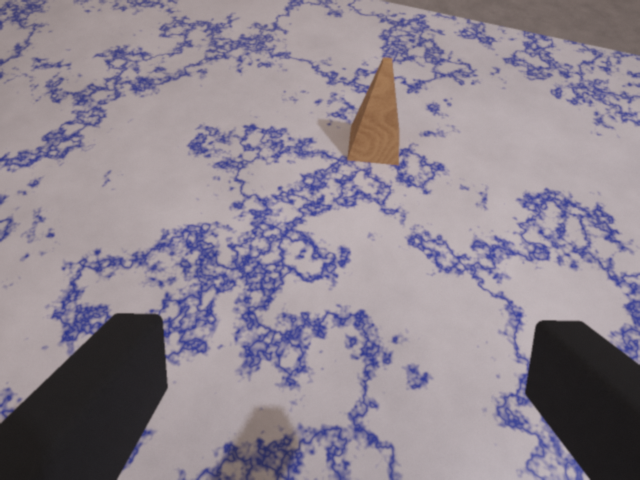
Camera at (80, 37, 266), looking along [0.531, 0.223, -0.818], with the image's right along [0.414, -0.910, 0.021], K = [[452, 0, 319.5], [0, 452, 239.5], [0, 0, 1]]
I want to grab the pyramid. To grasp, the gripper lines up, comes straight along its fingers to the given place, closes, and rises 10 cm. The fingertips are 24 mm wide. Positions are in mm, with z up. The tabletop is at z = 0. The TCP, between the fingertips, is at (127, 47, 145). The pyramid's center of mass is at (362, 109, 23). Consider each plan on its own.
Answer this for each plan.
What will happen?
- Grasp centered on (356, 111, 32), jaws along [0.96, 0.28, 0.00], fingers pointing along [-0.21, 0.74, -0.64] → It's held firmly, and lifts cleanly.
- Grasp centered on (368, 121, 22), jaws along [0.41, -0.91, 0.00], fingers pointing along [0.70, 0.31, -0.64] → It's held firmly, and lifts cleanly.
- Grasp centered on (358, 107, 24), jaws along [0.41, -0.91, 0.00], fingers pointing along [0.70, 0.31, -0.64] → It's held firmly, and lifts cleanly.
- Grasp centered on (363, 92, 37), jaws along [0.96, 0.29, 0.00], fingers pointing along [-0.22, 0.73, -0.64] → A finger catches its edge, and pushes it aside.
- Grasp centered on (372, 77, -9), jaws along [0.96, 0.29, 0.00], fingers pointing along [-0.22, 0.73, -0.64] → A finger hits the table on the way in.
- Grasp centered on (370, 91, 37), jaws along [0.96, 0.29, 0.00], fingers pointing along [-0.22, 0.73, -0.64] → The fingers miss it, and close on air.
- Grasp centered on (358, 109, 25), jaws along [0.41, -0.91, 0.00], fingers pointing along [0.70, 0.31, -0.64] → It's held firmly, and lifts cleanly.
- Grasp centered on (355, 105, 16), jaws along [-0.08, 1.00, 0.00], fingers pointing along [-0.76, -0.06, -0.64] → It's held firmly, and lifts cleanly.
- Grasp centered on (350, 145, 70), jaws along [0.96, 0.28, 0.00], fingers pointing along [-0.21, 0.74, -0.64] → The fingers miss it, and close on air.
